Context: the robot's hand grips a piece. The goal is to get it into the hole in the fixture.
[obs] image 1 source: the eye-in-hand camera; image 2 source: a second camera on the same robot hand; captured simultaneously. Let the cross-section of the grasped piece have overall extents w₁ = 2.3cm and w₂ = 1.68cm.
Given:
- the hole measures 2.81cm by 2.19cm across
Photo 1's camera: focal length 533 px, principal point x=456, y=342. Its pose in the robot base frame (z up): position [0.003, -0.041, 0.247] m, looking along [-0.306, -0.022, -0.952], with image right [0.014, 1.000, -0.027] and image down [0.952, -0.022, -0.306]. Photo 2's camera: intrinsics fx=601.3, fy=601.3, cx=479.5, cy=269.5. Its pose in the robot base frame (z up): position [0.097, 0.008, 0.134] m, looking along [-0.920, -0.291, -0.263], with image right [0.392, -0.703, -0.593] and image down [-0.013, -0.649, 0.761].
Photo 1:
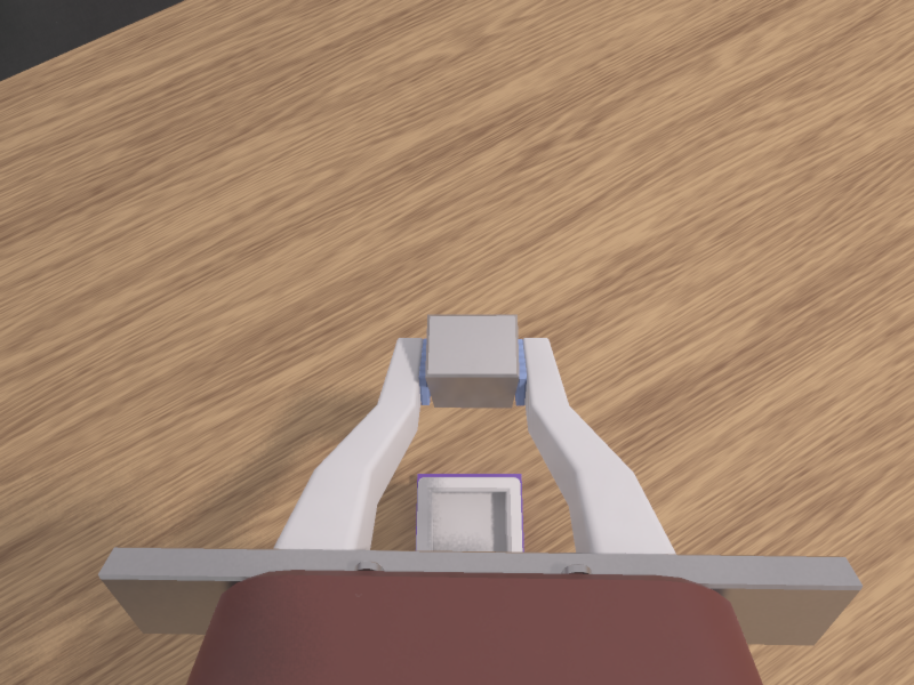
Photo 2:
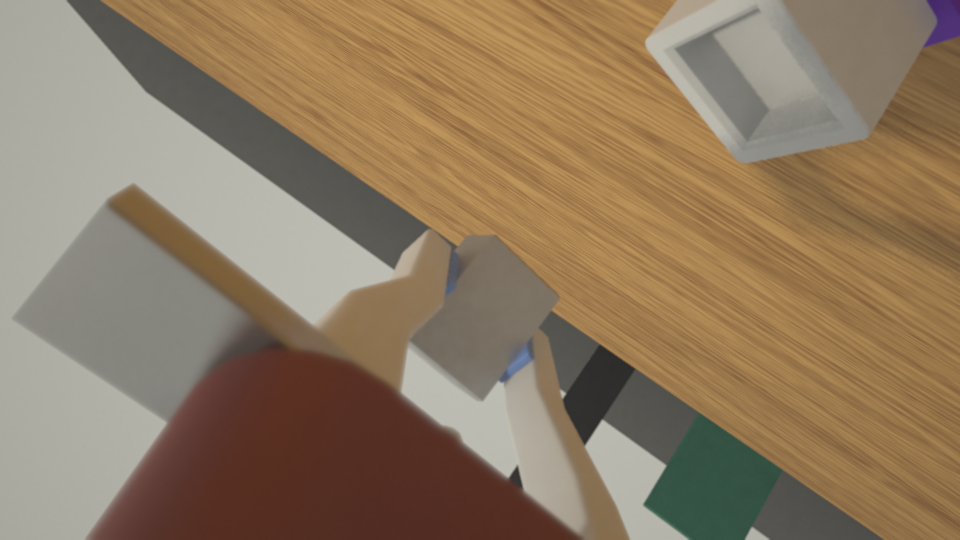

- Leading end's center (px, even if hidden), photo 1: x=473, y=381
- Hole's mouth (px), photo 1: x=469, y=522
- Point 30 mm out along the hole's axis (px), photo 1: x=468, y=523
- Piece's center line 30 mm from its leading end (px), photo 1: x=472, y=346
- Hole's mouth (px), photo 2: x=748, y=87
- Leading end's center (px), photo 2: x=514, y=263
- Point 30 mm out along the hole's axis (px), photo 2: x=674, y=193
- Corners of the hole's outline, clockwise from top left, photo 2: x=670, y=52, x=754, y=12, x=834, y=124, x=744, y=146
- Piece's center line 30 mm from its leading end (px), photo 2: x=437, y=361
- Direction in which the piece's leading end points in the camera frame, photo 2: [0.61, -0.76, 0.21]
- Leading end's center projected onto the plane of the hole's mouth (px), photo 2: x=619, y=125
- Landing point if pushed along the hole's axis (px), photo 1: x=472, y=410

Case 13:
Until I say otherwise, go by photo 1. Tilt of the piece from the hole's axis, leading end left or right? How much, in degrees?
0°

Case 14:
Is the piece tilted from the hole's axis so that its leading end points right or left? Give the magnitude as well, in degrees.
0°

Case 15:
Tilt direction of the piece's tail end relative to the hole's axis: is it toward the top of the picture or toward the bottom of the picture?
Up

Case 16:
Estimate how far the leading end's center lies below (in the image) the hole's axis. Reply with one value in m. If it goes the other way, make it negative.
-0.041

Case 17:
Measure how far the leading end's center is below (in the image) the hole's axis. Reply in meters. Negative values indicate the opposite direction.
-0.041

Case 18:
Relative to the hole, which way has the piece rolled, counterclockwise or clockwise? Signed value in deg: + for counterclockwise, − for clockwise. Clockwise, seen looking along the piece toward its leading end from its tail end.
0

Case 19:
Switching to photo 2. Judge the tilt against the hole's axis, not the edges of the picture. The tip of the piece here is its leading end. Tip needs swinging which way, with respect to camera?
Away from the camera.

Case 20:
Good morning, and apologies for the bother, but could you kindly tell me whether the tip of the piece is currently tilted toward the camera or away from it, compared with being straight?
Toward
